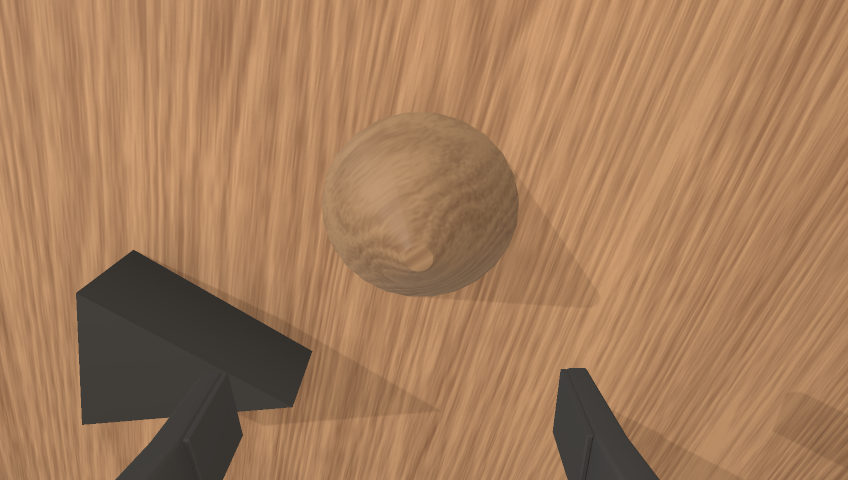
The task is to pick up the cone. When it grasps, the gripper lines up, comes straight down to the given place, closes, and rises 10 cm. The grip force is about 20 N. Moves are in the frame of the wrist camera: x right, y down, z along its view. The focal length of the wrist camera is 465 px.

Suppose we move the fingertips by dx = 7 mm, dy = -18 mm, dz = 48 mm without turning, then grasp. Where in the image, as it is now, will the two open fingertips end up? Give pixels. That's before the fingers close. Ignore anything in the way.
[305, 312] and [537, 309]

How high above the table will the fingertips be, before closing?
18 mm

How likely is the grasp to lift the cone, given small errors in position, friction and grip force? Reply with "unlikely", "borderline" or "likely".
unlikely
